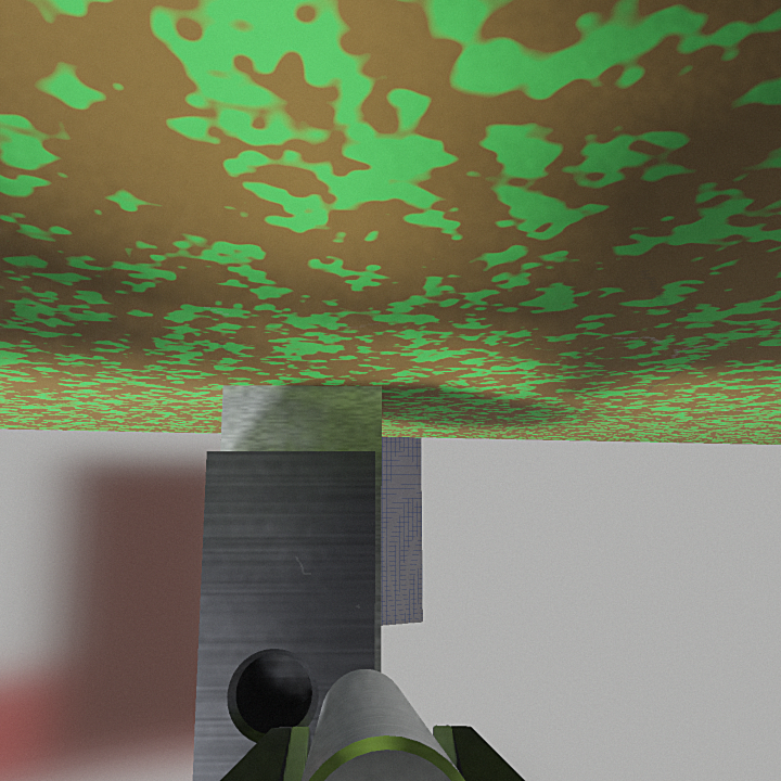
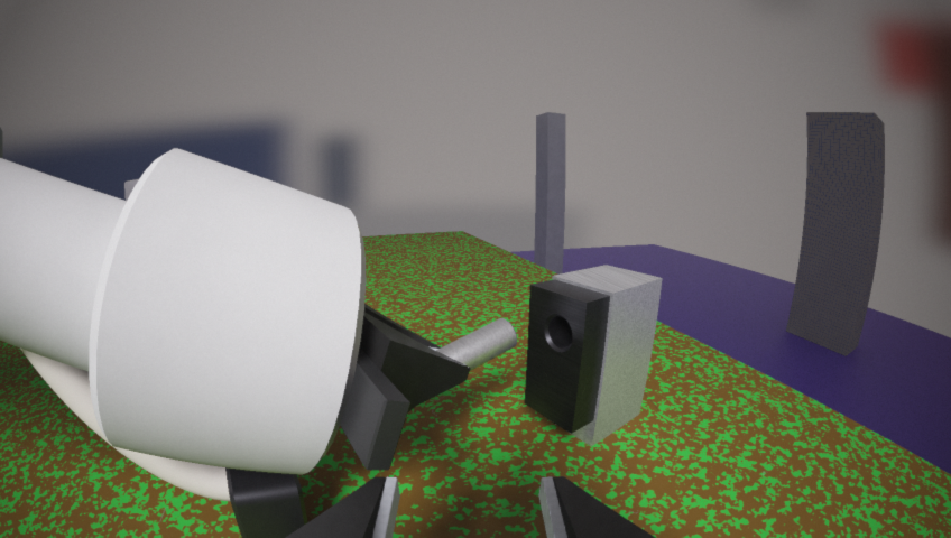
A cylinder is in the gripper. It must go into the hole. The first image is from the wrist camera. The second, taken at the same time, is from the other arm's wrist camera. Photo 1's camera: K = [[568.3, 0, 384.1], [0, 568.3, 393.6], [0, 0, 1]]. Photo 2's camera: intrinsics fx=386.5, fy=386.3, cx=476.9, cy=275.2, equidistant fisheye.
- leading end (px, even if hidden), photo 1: (364, 716)
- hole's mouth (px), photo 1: (272, 696)
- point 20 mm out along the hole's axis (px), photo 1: (248, 751)
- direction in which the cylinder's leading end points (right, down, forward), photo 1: [-0.06, 0.36, 0.93]
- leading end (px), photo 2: (508, 332)
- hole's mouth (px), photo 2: (558, 333)
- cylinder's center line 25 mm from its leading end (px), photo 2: (457, 358)
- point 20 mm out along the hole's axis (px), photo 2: (520, 345)
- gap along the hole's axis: 12.8 mm
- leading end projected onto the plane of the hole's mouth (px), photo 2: (531, 325)
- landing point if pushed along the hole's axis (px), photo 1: (365, 685)
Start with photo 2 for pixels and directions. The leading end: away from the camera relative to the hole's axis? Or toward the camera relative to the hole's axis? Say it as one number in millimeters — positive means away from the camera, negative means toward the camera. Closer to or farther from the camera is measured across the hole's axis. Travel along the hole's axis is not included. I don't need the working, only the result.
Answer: +14.9
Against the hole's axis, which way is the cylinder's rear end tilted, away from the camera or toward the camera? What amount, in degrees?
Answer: away, 9 deg
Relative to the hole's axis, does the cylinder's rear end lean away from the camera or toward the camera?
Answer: away
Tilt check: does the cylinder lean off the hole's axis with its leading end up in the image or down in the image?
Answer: up
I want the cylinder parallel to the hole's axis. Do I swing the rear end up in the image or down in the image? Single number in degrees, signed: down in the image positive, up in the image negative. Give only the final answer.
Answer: -10
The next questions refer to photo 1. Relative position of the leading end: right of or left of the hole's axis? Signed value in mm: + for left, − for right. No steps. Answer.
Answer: -15.3
